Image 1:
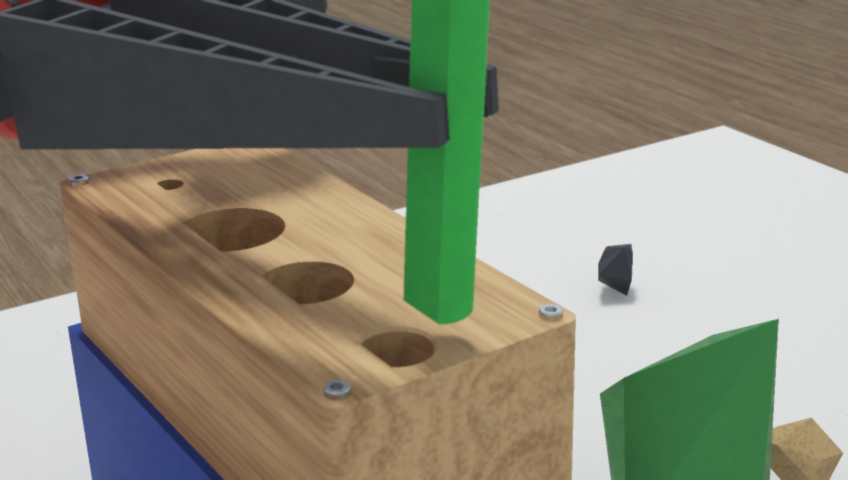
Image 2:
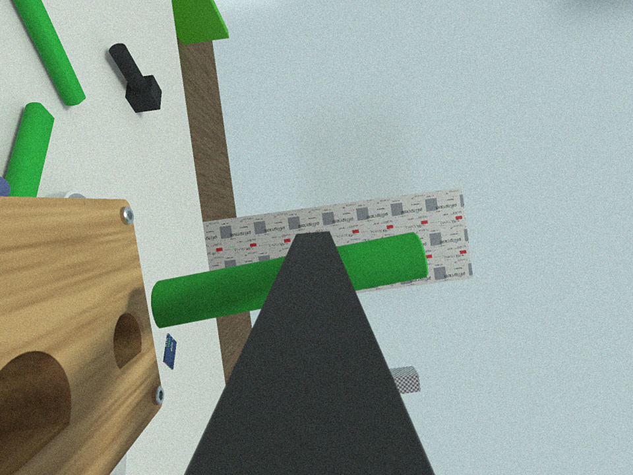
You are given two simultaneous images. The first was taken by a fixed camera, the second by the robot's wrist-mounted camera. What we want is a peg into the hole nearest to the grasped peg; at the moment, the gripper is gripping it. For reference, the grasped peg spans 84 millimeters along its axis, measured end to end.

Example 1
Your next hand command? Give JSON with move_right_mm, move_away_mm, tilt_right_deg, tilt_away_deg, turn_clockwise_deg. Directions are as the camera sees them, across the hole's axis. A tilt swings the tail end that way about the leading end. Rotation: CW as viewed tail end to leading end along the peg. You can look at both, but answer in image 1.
{"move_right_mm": -10.0, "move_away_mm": -0.6, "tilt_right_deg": -3, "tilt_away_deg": -1, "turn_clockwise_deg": 1}
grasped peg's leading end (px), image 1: (436, 309)
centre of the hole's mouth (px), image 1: (396, 346)
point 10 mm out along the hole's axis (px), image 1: (394, 309)
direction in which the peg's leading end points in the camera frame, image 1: [-0.03, 0.92, 0.40]
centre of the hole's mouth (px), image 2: (130, 342)
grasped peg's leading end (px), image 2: (161, 307)
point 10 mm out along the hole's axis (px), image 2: (162, 338)
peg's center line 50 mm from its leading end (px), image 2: (315, 277)
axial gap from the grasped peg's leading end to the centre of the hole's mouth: 9.3 mm
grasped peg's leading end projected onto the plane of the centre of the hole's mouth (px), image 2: (133, 311)
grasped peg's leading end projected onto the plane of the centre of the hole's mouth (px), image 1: (437, 343)
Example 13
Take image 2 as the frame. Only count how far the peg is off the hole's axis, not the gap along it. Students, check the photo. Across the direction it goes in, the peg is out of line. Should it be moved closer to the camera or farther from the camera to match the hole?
Closer
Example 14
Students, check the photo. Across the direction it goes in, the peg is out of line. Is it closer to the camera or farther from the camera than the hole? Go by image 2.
Farther
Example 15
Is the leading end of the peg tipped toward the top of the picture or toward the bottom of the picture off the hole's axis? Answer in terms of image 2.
down
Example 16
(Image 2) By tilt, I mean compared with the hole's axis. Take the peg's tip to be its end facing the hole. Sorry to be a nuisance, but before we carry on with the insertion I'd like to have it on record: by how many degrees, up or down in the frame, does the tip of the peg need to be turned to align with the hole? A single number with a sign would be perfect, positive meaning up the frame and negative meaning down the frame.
+3°
